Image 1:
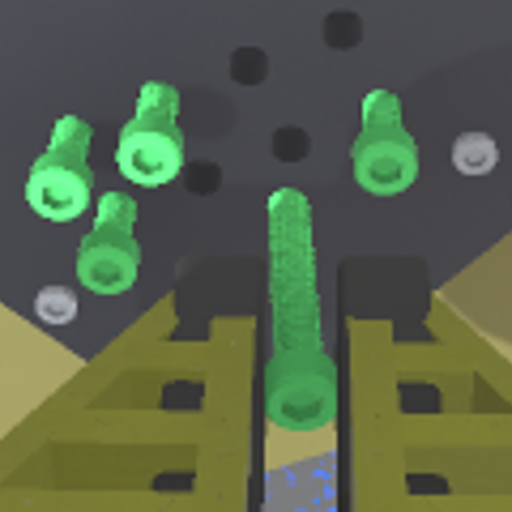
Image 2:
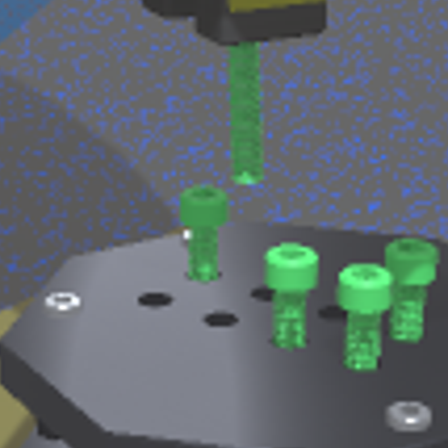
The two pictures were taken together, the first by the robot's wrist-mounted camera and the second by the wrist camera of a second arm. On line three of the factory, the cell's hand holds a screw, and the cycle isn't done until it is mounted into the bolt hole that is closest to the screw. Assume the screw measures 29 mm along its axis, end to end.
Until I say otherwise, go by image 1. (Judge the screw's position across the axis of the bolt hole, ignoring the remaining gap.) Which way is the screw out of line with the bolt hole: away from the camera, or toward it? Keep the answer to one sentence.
It is out of line toward the camera.

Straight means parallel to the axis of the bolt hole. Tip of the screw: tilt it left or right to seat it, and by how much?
Right by 3°

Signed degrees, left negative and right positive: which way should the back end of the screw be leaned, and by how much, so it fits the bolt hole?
-3°

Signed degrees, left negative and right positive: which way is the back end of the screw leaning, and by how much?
+3°
